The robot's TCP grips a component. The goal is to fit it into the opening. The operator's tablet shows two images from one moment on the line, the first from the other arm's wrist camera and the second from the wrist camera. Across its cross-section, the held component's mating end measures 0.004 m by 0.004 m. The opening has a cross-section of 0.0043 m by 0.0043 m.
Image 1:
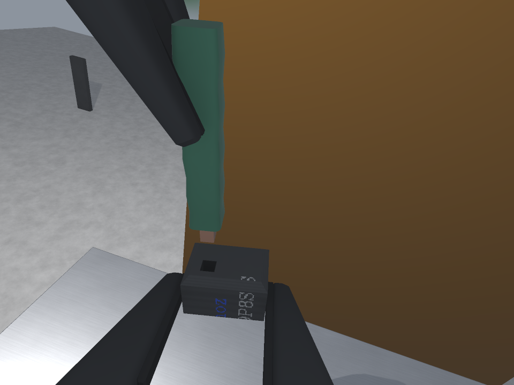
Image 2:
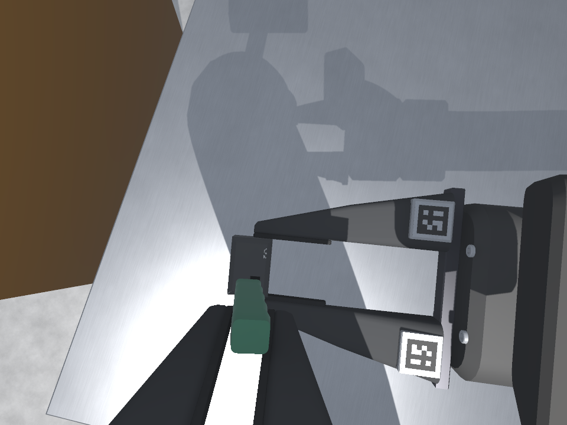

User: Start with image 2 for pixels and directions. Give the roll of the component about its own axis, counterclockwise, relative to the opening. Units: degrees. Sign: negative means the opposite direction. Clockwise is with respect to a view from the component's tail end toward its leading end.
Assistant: 0
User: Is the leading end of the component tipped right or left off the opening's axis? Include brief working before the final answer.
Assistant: Leading end at [247, 286]
50 mm back along its center line: [250, 328]
If it were straight, that would be at [236, 327]
The difference has a component of 13.4 px right
At about 3.93 px/mm, that's 13.4 / 3.93 = 3.4 mm
Its tail end leans asin(3.4 / 50) = 4° that way, so its leading end points left
=> left
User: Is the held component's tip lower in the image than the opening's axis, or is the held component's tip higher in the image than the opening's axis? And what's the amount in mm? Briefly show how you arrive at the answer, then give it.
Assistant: Leading end at [247, 286], opening at [254, 281]
Gap along the axis ≈ 9.3 mm
Pushed straight in, it lands at [248, 281]
Its miss has a component of 0.2 px down in the image
Scale that way ≈ 2.28 px/mm
Offset = 0.2 / 2.28 = 0.1 mm
=> lower, 0.1 mm
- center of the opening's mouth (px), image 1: [208, 265]
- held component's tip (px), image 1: [208, 237]
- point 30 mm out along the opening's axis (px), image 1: [206, 183]
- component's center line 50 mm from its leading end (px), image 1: [200, 57]
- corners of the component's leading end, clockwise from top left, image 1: [203, 232], [216, 233], [213, 243], [200, 241]
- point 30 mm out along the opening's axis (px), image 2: [251, 298]
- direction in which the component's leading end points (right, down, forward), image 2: [-0.12, 0.01, 0.99]
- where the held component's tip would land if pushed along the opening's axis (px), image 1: [209, 259]
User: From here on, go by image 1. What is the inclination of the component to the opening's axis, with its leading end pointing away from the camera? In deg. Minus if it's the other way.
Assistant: 4
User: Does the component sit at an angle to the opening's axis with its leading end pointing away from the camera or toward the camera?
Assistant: away
